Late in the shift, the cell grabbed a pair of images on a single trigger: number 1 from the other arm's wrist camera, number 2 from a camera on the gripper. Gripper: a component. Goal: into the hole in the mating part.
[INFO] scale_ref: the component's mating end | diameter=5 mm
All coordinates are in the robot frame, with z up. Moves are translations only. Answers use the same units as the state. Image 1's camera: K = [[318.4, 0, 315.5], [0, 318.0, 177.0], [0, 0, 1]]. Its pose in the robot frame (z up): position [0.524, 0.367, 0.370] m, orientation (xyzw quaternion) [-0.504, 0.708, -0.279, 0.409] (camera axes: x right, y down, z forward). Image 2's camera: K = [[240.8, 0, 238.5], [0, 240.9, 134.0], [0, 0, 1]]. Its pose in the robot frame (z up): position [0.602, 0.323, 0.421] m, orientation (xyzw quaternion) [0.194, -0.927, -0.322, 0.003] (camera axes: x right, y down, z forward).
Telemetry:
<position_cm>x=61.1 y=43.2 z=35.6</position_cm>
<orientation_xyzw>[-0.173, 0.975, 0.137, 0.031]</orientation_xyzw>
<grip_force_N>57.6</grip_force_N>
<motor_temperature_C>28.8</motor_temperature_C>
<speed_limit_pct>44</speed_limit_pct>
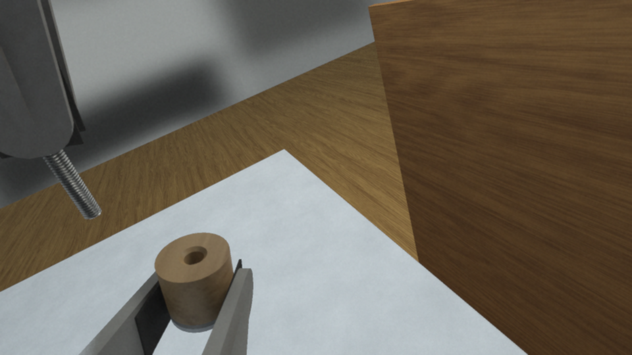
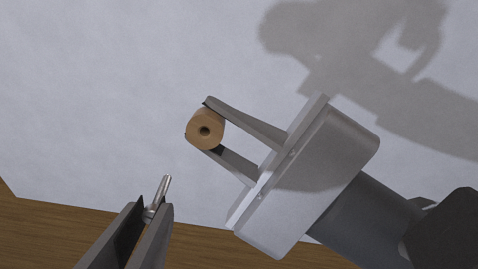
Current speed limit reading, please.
44%
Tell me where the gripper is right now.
x=61.1 y=43.2 z=35.6
